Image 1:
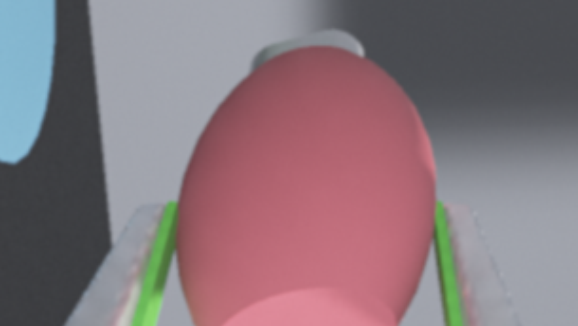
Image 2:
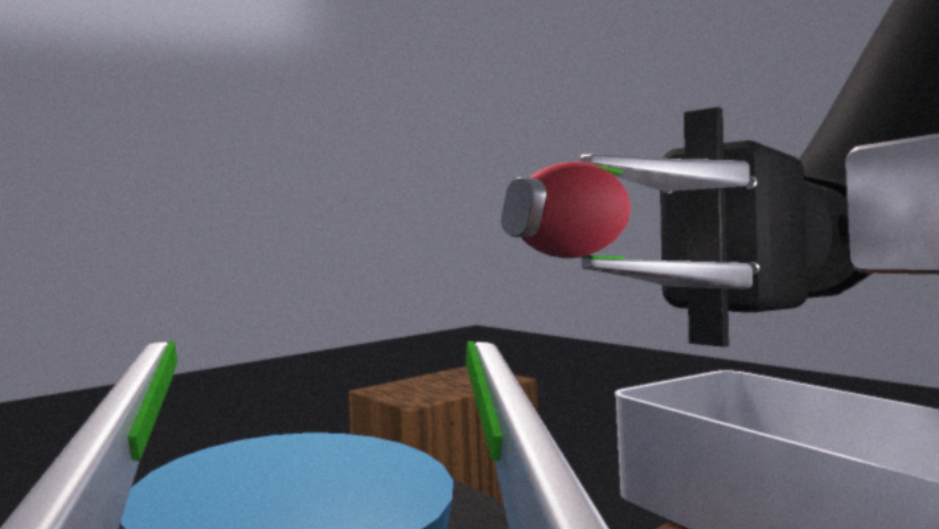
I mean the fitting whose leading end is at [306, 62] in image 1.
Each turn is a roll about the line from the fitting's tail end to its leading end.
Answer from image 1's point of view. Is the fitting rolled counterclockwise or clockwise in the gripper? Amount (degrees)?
Counterclockwise, 15°
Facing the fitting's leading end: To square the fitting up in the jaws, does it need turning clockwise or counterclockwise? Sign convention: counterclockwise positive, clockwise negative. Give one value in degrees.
15
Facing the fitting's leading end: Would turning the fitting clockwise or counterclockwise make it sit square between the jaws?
Counterclockwise
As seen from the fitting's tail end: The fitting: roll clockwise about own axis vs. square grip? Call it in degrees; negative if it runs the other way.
-15
